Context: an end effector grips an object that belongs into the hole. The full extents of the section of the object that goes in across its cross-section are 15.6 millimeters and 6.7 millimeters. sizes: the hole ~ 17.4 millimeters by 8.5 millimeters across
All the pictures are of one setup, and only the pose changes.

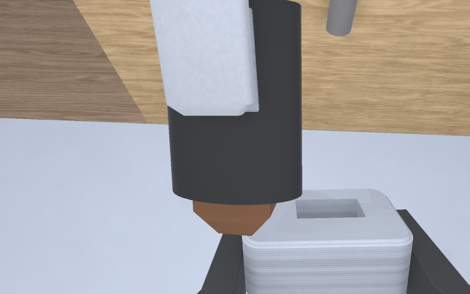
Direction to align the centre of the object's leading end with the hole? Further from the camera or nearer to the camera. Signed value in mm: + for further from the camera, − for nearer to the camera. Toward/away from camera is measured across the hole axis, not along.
16.6

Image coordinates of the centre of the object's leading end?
x=237, y=230

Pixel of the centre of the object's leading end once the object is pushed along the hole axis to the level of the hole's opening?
x=239, y=254

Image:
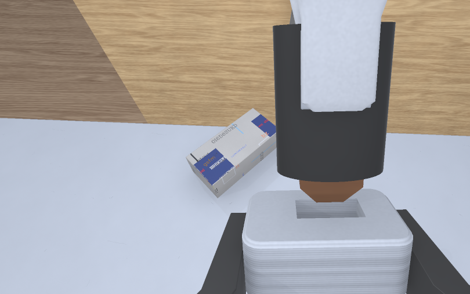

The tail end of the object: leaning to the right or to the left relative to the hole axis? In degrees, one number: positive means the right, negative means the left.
0

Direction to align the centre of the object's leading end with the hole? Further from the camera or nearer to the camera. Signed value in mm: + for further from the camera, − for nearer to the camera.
0.0

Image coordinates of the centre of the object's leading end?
x=328, y=199

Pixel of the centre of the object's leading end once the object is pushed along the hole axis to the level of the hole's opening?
x=328, y=208

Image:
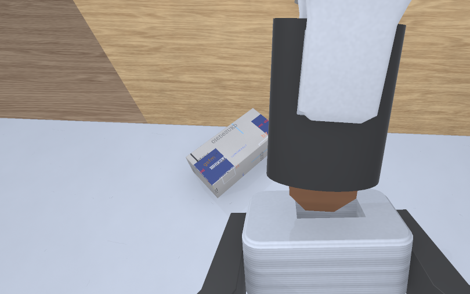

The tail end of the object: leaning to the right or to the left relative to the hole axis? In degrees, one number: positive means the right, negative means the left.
5

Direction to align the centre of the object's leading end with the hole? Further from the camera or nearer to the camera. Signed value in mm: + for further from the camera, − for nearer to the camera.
4.7

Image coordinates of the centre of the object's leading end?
x=318, y=207

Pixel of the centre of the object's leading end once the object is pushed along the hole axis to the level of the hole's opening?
x=318, y=218

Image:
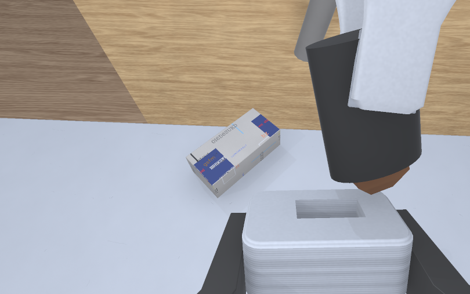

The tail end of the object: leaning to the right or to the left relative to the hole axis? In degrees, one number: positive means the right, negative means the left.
-10

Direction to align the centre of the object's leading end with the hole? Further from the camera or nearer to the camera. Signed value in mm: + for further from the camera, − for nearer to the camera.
-10.7

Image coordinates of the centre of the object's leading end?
x=379, y=187

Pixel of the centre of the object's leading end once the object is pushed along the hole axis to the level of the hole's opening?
x=378, y=193

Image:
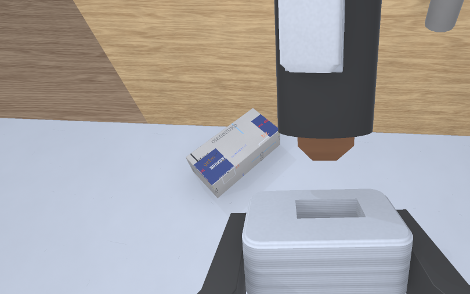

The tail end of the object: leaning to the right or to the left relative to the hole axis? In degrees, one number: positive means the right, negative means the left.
0

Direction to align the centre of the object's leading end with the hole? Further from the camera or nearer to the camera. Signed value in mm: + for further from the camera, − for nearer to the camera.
-10.9

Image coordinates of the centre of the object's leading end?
x=324, y=158

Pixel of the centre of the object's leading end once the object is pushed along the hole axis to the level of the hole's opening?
x=323, y=187

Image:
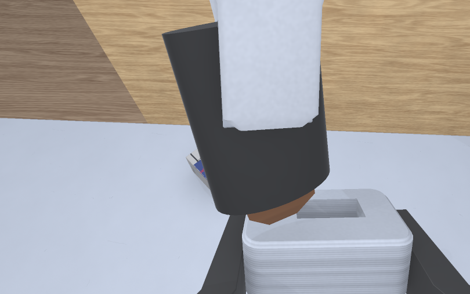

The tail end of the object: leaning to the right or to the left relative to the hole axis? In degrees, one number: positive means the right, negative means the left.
-6

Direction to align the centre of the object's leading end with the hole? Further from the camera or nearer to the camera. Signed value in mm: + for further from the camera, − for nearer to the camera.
9.6

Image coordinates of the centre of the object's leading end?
x=280, y=214

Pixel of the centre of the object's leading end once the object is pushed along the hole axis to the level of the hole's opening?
x=281, y=229

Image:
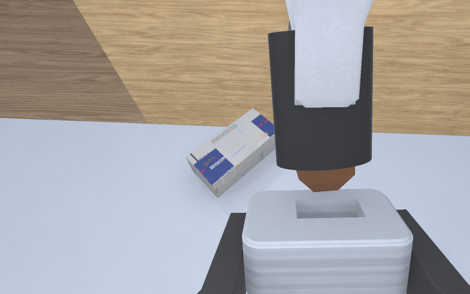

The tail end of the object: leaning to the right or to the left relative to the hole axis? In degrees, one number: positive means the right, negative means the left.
-3

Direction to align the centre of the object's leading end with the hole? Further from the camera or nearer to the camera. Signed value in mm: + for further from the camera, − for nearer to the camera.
-6.8

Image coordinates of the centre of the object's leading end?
x=324, y=188

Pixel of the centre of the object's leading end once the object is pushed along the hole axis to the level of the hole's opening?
x=324, y=194
